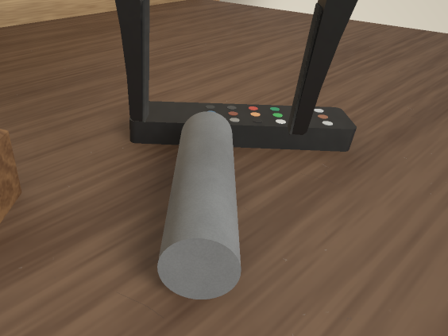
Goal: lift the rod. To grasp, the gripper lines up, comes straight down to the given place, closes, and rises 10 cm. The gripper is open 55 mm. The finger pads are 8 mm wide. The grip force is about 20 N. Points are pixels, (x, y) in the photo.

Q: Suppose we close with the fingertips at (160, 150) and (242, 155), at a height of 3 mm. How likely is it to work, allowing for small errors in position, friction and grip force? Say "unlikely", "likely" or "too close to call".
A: too close to call
